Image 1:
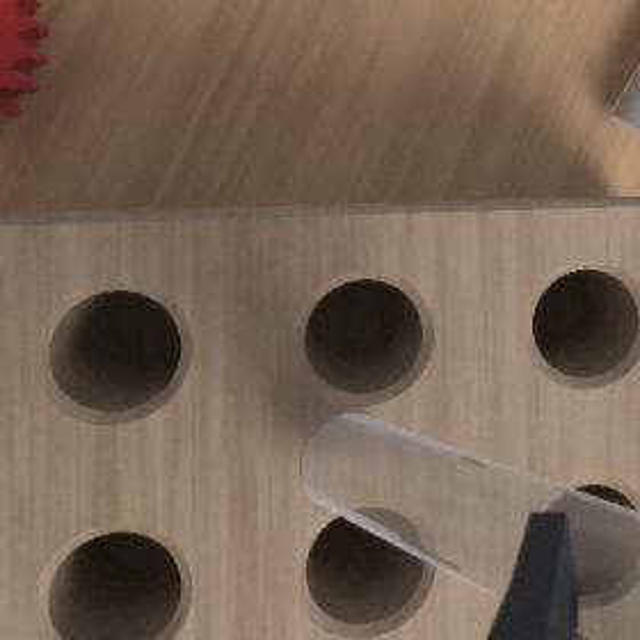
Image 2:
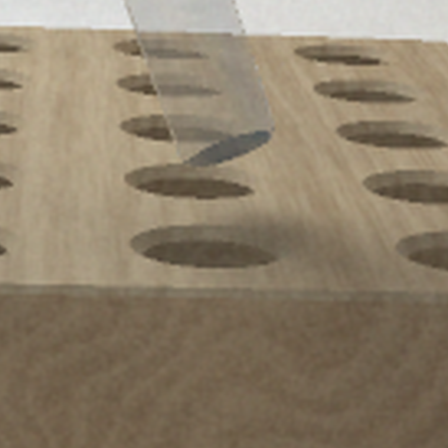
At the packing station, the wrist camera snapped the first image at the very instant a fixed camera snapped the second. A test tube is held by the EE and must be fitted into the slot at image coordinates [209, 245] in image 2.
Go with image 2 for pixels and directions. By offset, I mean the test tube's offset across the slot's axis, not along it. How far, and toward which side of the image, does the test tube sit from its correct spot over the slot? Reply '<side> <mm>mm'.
right 2.0mm
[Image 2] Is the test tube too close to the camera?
No.
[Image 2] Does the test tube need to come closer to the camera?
Yes.
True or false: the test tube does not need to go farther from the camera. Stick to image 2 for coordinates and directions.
True
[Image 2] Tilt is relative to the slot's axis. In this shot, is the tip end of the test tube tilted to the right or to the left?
It's tilted to the right.
